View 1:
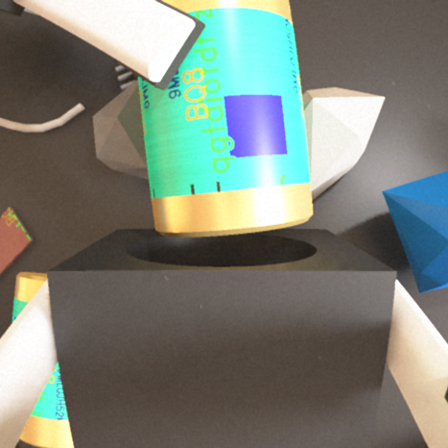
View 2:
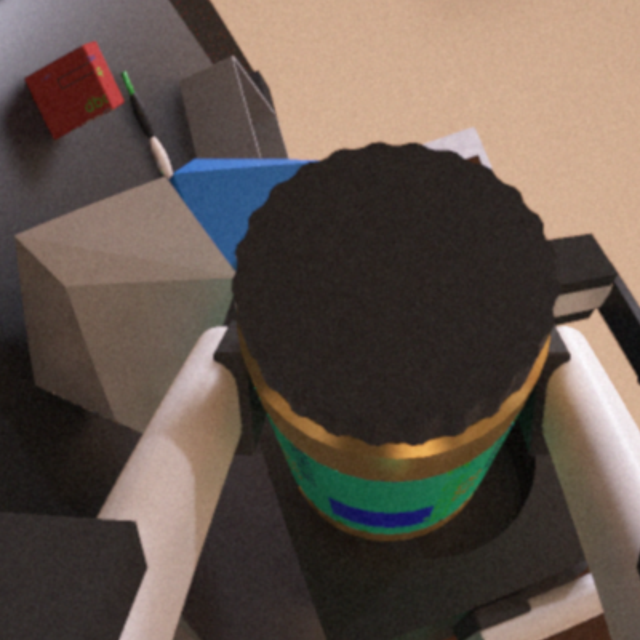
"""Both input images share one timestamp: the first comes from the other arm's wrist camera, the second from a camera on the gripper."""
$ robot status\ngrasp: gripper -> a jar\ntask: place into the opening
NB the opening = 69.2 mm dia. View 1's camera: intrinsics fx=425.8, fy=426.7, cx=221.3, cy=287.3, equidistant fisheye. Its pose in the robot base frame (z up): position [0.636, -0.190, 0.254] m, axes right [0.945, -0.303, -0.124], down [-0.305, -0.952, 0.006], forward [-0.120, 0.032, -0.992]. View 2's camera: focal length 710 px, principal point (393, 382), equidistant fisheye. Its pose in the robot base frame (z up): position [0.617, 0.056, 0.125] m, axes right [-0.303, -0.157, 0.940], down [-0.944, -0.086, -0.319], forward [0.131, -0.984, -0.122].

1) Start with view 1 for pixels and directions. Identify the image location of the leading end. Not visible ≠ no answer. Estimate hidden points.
(234, 224)
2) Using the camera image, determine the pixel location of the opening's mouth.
(221, 246)
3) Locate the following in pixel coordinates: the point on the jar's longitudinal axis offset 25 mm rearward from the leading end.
(227, 160)
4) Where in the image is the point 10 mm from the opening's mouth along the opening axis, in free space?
(221, 218)
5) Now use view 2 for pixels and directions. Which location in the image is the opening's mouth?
(429, 453)
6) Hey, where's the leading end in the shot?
(387, 445)
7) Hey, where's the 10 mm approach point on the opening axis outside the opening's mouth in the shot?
(431, 441)
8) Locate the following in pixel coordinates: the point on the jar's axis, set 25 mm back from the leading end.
(388, 419)
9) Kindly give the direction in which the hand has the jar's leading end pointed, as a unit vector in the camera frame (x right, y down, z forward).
[-0.02, 0.37, 0.93]
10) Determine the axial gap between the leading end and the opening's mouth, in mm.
6 mm
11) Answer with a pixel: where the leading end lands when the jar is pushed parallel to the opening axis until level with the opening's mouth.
(387, 452)
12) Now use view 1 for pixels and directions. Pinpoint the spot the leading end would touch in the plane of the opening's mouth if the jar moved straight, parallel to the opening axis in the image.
(234, 240)
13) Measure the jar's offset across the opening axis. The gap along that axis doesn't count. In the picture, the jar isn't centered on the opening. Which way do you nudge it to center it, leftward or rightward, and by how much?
Leftward, 5 mm
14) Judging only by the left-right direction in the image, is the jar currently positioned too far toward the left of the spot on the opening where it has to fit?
No
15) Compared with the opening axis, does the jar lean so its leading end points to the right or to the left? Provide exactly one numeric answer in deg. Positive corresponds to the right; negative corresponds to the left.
6
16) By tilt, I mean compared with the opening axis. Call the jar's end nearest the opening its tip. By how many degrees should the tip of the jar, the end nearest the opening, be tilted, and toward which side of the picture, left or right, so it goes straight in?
6° to the left
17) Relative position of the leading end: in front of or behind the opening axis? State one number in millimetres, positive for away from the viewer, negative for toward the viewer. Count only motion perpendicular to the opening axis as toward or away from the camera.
12
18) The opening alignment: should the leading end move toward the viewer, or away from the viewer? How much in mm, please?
Toward, 12 mm
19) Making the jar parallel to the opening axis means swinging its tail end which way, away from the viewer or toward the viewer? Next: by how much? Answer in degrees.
Toward, 1°
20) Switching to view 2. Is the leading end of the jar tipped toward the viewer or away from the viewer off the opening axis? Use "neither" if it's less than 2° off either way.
Away
